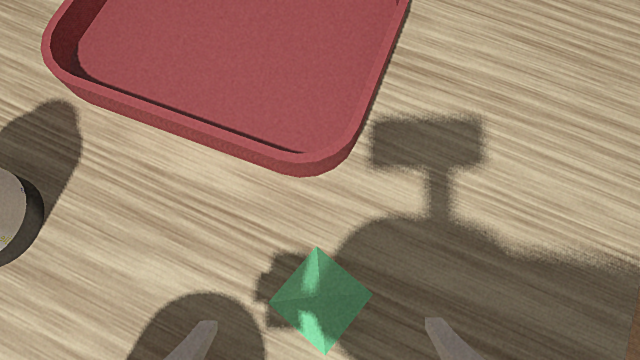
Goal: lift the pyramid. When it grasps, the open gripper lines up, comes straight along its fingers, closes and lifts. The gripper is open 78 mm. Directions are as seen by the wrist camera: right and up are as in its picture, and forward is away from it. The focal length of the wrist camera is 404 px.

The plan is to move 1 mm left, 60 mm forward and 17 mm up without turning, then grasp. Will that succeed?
No.

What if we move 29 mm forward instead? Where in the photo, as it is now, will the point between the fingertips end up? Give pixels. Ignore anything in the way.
(320, 300)

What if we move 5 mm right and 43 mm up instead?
(333, 210)

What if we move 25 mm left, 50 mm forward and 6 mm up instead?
(271, 275)

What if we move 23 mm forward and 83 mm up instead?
(321, 112)

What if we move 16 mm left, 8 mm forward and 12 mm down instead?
(280, 347)

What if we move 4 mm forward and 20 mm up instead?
(321, 269)

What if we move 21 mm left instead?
(264, 324)

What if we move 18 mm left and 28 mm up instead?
(272, 248)
